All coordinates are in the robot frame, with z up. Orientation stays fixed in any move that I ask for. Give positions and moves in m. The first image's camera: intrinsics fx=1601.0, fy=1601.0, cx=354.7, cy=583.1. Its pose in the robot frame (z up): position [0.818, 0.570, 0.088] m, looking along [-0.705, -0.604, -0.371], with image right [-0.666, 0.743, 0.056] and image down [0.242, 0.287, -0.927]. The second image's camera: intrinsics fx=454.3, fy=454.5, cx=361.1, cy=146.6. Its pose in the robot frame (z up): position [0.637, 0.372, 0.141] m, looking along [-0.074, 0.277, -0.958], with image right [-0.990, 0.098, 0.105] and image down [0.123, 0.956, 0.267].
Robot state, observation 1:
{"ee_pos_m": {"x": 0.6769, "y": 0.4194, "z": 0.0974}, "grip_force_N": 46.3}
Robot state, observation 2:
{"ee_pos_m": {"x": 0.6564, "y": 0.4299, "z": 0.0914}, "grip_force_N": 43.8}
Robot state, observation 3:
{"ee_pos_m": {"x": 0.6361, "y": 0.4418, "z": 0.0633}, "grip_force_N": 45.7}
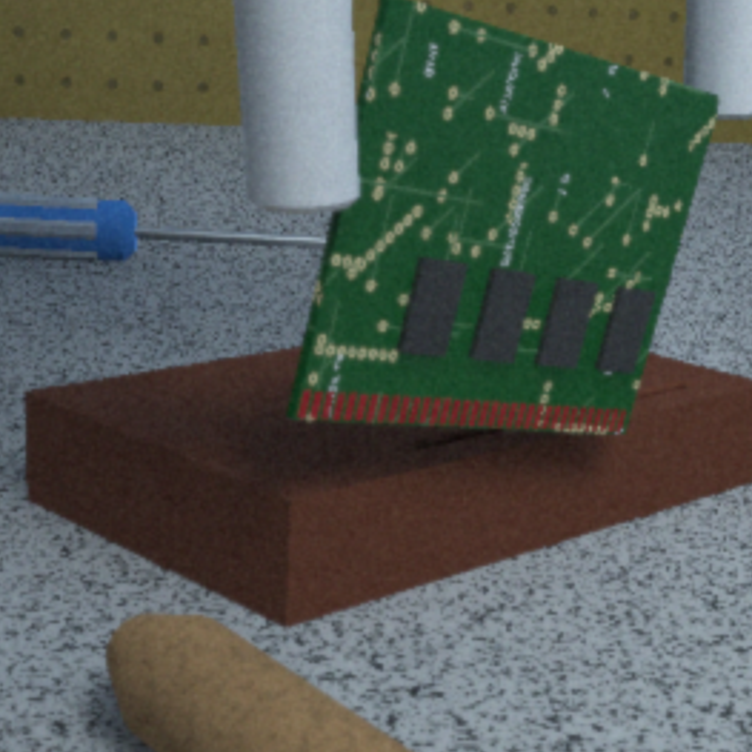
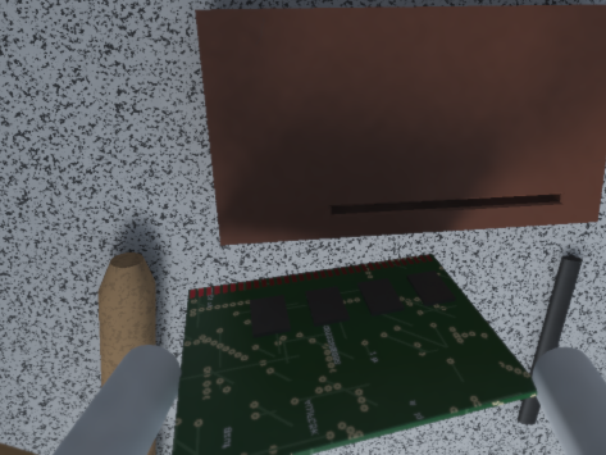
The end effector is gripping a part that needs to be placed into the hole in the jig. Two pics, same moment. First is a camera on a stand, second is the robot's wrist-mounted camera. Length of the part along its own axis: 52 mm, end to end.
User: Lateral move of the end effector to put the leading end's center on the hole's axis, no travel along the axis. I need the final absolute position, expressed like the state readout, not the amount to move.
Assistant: {"x": 0.5958, "y": 0.4301, "z": 0.0633}
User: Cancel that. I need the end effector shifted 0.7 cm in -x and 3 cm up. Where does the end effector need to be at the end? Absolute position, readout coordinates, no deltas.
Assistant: {"x": 0.6291, "y": 0.4418, "z": 0.0933}
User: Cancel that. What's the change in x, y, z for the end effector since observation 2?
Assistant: {"x": -0.0203, "y": 0.0119, "z": -0.0281}
